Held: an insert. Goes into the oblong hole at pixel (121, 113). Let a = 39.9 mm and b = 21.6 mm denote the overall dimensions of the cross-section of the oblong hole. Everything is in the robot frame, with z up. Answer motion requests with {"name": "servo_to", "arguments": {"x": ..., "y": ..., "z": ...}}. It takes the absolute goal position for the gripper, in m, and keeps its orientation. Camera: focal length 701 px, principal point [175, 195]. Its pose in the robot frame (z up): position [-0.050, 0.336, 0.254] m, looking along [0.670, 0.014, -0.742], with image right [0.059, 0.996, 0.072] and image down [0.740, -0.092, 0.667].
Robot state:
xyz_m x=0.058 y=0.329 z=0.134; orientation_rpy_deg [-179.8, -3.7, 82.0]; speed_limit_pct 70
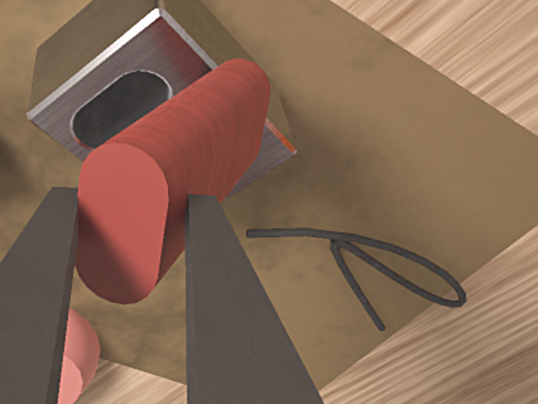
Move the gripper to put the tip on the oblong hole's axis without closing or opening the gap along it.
{"name": "servo_to", "arguments": {"x": 0.063, "y": 0.290, "z": 0.134}}

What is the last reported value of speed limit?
70%
